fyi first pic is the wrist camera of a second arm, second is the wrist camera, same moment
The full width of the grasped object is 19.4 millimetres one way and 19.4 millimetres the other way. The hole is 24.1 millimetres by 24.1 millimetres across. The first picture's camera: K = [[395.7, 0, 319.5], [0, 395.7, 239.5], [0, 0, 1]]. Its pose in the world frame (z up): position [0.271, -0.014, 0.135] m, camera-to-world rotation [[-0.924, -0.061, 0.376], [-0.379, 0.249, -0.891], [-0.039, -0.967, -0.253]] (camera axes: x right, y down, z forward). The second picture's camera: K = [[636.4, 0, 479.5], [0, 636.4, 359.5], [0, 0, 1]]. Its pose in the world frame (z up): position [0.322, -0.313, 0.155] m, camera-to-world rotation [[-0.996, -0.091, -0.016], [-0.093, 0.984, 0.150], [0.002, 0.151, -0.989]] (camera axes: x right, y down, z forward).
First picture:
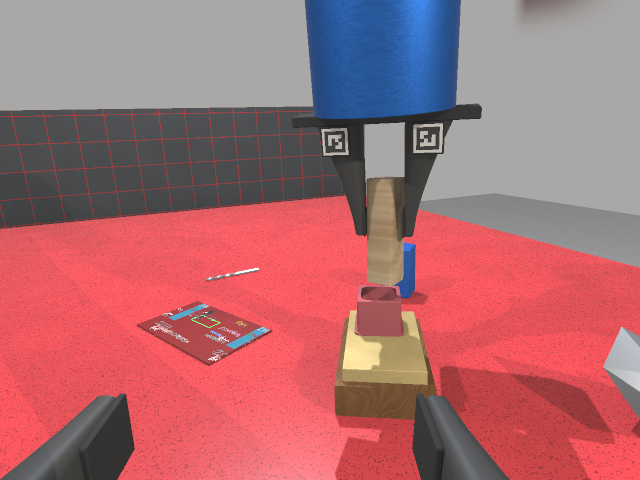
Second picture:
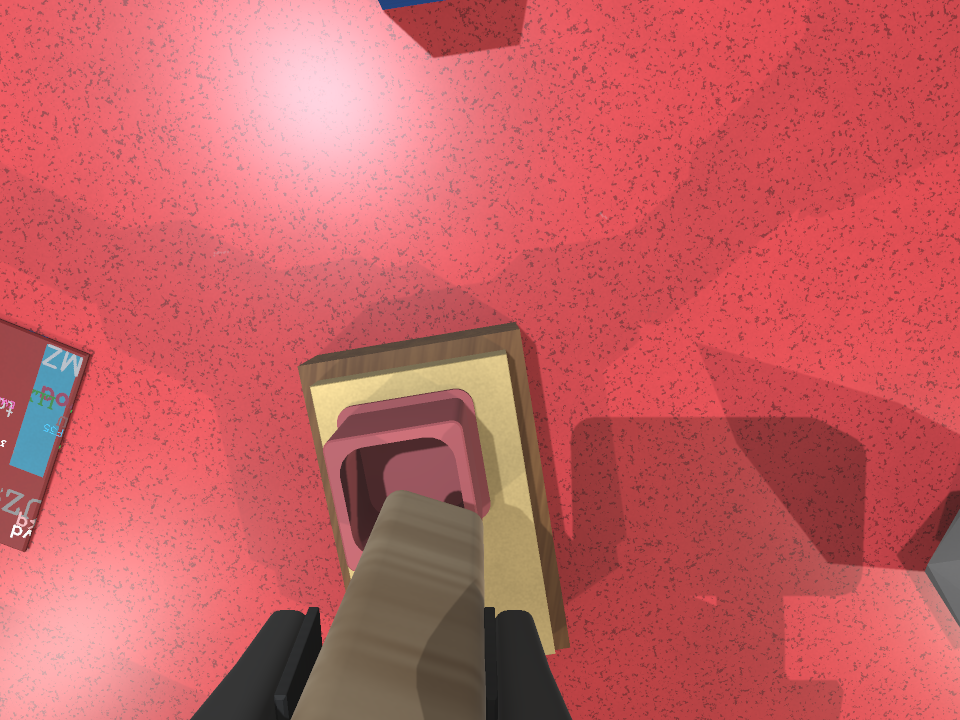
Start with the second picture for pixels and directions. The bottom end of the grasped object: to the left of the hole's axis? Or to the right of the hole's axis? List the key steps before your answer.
Tip at (423, 546), hole at (403, 498)
Gap along the axis ≈ 11.8 mm
Pushed straight in, it lands at (428, 521)
Its miss has a component of 30.3 px to the right
Scale that way ≈ 4.82 px/mm
Offset = 30.3 / 4.82 = 6.3 mm
Final answer: right
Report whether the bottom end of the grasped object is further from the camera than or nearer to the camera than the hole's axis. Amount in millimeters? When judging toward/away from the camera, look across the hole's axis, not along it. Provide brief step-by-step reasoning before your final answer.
The second picture: tip at (423, 546), hole at (403, 498)
The first picture: tip at (385, 280), hole at (378, 293)
Let g be the gap along the axis, d the offset away from the second picture's camera, and s the offset to the right in the second picture
s ≈ 6.3 mm
In the second picture it looks 7.5 mm out along the axis: 0.37 g + 0.93 d - 0.06 s = 7.5
In the first picture it looks 8.7 mm out along the axis: 0.92 g - 0.35 d - 0.15 s = 8.7
Solving: g = 11.9 mm, d = 3.7 mm
Final answer: 3.7 mm further
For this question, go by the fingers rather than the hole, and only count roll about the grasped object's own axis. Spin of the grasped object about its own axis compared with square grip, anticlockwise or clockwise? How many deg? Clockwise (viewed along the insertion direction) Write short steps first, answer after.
Across its tip, its midline runs from (374, 531) to (472, 561)
Square in the fingers, that would run from (372, 546) to (474, 546)
So it's rolled about 18° clockwise
Final answer: 18° clockwise
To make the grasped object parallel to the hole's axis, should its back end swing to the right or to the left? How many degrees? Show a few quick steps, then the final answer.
Tip at (423, 546)
30 mm back along its center line: (405, 634)
If it were straight, that would be at (406, 639)
The difference has a component of 1.7 px to the left
At about 6.98 px/mm, that's 1.7 / 6.98 = 0.2 mm
Its back end leans asin(0.2 / 30) = 0° that way
Final answer: 0°
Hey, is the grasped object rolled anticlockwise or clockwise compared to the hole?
clockwise
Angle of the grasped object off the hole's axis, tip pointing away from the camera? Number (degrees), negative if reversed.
1
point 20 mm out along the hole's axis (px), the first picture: (378, 265)
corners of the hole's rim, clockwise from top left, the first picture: (361, 286), (395, 286), (397, 300), (360, 299)
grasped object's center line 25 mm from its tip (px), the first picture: (385, 243)
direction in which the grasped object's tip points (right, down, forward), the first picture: [0.03, 0.97, 0.23]
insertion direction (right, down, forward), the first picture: [0.04, 0.97, 0.25]
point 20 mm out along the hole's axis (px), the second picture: (390, 539)
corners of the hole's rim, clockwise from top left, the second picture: (334, 451), (450, 432), (470, 543), (357, 561)
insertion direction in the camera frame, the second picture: [0.00, -0.15, 0.99]
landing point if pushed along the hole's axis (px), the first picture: (385, 296)
